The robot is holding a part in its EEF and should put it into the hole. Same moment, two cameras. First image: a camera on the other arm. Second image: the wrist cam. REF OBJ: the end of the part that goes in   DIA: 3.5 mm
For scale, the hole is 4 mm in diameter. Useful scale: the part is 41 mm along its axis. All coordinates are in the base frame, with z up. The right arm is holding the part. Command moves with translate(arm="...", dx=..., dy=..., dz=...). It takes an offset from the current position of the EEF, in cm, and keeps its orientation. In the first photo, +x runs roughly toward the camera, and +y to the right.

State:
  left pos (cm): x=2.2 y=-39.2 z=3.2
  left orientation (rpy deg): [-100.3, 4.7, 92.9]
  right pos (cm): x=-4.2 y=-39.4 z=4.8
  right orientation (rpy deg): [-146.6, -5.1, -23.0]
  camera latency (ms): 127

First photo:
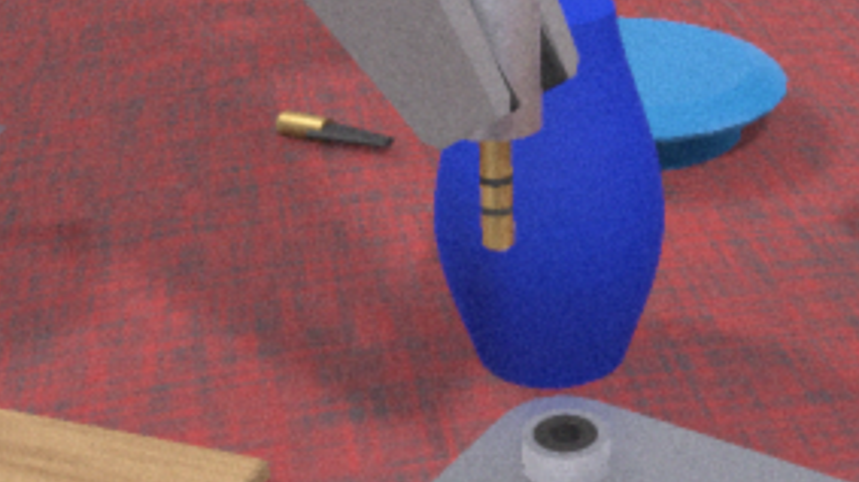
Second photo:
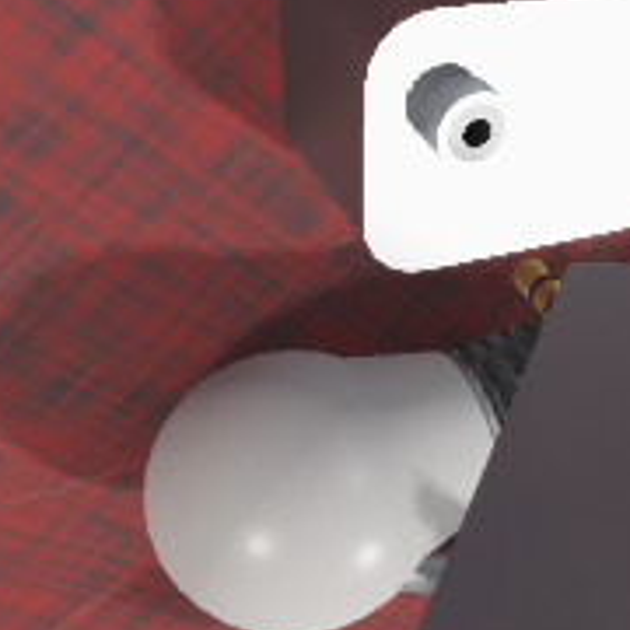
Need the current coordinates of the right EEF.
x=-4.2 y=-39.4 z=4.8
